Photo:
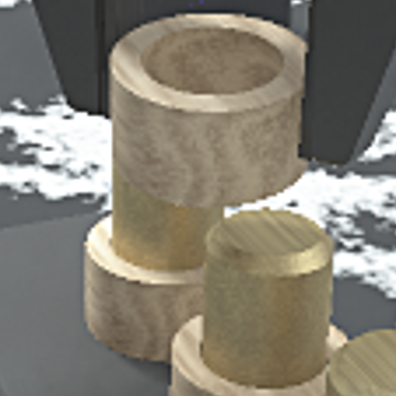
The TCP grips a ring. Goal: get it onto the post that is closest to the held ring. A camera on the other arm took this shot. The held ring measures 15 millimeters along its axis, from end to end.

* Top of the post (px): (270, 230)
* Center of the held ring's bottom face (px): (210, 153)
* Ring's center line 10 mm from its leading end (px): (211, 90)
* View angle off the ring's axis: 57.8°
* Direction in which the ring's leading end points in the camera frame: [0.01, 0.86, 0.50]
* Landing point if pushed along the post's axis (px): (207, 236)
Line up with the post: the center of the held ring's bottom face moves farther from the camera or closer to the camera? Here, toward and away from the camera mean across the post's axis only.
Farther
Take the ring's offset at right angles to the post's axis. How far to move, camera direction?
2.6 mm away from the camera.
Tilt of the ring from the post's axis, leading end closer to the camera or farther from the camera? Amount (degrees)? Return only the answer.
7.2° farther
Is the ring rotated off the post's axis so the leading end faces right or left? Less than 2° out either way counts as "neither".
neither
